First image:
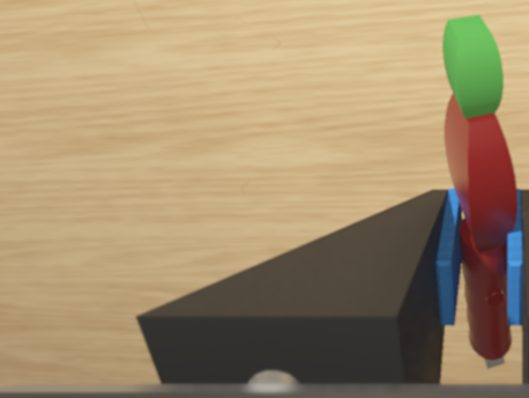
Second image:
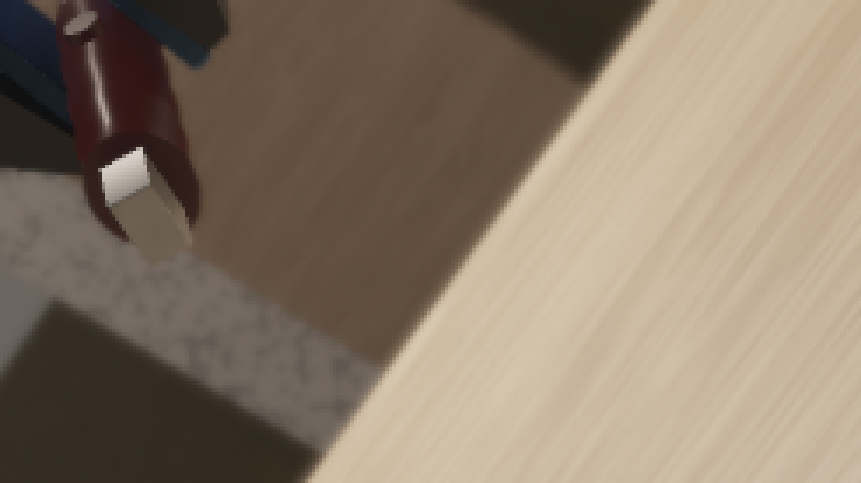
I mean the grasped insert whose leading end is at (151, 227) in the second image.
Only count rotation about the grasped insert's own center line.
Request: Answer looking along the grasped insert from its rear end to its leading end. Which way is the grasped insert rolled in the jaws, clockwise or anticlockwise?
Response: anticlockwise

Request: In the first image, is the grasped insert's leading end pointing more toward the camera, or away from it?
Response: away

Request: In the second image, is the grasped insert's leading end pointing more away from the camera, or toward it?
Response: toward
